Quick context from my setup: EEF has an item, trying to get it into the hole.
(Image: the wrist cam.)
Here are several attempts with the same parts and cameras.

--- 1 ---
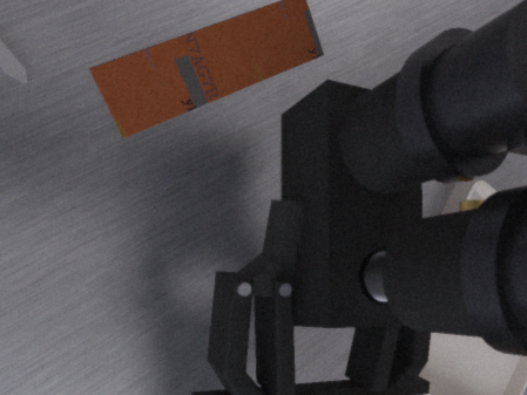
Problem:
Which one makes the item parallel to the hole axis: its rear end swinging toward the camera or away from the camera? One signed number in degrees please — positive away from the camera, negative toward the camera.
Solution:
-1
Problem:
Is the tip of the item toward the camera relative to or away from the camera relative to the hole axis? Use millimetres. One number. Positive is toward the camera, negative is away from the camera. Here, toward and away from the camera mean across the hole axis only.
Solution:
-0.1
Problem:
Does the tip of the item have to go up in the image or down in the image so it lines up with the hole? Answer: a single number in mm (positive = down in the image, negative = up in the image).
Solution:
0.1

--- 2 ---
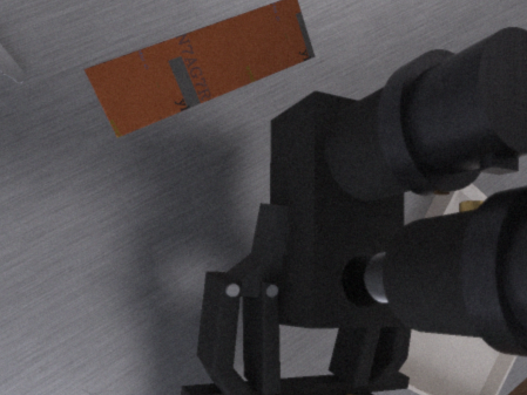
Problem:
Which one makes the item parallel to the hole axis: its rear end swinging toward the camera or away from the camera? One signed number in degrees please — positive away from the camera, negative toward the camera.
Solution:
0
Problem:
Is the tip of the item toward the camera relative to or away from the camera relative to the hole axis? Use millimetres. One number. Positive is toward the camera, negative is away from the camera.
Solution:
0.0
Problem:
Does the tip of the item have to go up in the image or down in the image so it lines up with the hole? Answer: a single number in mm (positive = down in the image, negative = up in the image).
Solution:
0.8

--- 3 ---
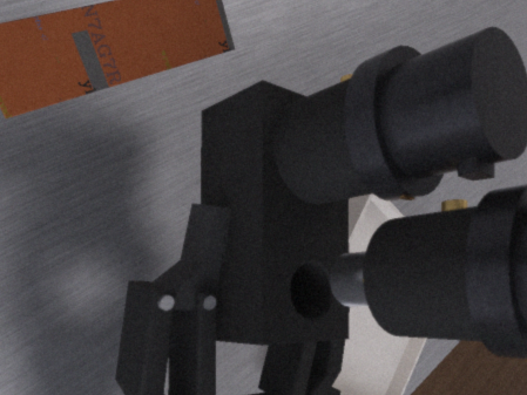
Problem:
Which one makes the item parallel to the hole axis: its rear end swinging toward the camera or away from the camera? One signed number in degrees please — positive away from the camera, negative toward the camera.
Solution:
0
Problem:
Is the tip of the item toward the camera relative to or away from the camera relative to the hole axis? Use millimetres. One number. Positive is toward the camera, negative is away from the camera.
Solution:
-4.9
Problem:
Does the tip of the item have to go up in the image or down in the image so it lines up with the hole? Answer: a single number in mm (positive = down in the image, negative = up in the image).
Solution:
3.1

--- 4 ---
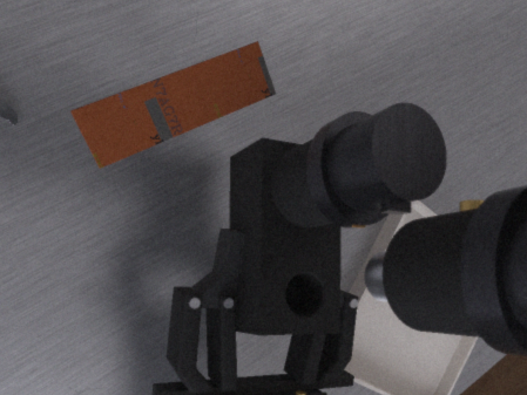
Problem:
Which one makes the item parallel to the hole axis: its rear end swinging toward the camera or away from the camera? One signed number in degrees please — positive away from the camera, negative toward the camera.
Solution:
1
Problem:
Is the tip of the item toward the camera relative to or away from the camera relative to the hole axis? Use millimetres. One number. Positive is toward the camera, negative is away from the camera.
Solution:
0.1
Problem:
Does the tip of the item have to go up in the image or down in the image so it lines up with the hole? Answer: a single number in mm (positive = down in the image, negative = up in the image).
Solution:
6.3
